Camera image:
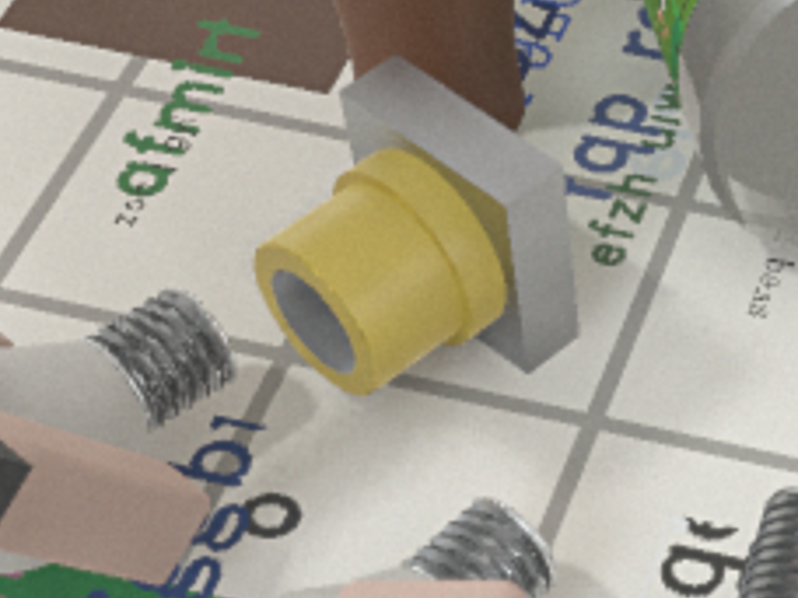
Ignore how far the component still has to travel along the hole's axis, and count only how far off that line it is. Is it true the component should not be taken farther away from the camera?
Yes
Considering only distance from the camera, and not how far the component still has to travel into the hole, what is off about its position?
It is too far from the camera
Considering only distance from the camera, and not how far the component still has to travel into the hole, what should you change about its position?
Move it closer to the camera
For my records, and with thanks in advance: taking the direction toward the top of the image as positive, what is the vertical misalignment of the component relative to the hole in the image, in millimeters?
+7.7 mm
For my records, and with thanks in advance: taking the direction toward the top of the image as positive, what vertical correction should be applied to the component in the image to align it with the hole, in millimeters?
-7.7 mm
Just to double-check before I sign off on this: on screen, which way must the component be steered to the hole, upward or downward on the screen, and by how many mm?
Downward, 7.7 mm
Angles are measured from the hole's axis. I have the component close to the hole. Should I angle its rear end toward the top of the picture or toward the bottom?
Bottom
